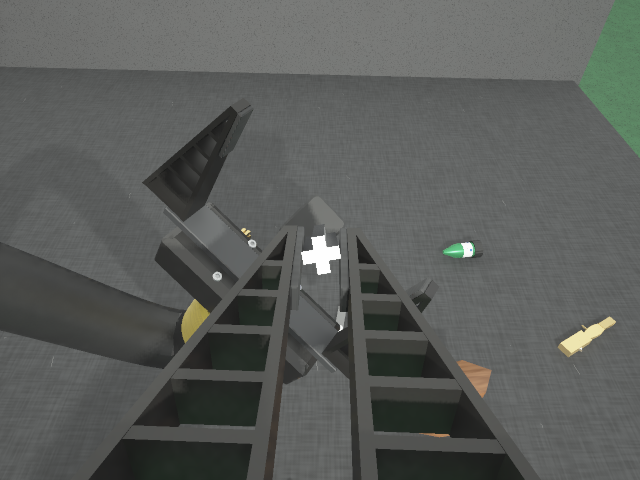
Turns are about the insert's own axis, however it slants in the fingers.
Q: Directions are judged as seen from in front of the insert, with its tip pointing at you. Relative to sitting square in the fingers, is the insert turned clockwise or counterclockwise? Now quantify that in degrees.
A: 11.8 degrees clockwise
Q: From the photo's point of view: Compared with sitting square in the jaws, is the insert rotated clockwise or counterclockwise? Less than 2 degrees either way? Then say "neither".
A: Counterclockwise
